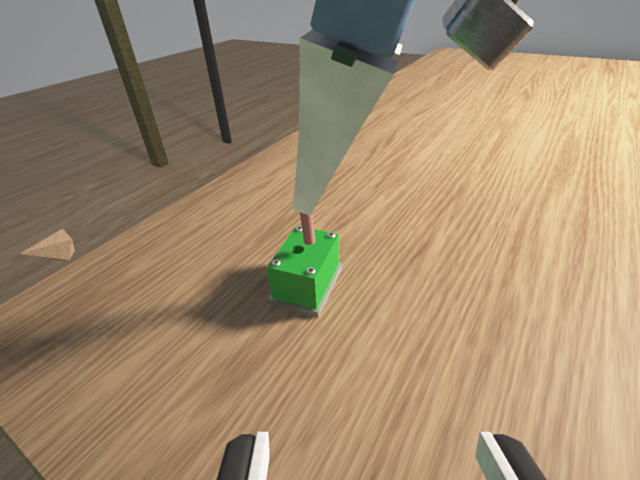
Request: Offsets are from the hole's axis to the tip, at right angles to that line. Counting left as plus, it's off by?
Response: -10 mm
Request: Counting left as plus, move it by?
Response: 10 mm
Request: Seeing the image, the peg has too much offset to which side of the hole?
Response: The right
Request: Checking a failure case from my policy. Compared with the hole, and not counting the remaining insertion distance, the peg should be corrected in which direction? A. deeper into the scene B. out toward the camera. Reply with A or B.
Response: A
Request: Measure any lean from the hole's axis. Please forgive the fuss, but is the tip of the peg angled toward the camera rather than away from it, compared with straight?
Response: No
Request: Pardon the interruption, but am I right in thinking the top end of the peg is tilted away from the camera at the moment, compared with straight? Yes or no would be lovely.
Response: No
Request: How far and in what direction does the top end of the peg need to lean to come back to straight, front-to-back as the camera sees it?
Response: 8.2° away from the camera
